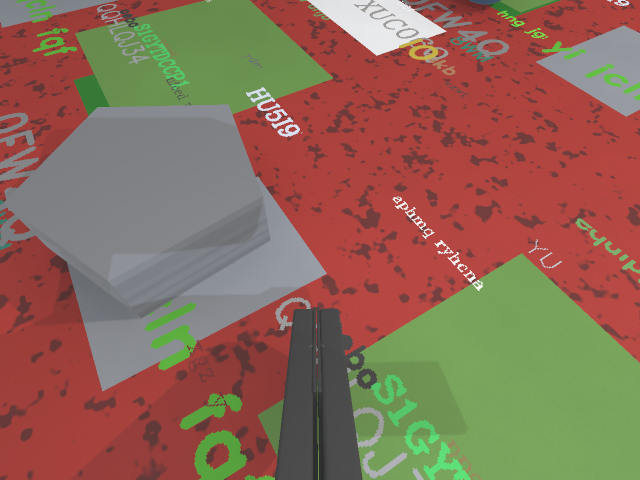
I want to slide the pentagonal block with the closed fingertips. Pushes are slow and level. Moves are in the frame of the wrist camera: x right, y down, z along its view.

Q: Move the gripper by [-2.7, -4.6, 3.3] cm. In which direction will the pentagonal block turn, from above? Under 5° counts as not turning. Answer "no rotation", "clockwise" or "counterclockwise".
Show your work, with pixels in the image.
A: The push goes from [316, 345] to [242, 190].
In the image, it goes mostly up.
The center of mass is at [155, 194]. Projected to the push's height, it's at [158, 199].
The push's line passes right of the center of mass.
Pushing up, right of the center of mass, turns it counterclockwise.
Answer: counterclockwise

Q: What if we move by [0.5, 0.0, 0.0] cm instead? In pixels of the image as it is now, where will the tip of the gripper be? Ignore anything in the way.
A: [335, 345]

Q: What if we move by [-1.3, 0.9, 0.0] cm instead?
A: [269, 380]
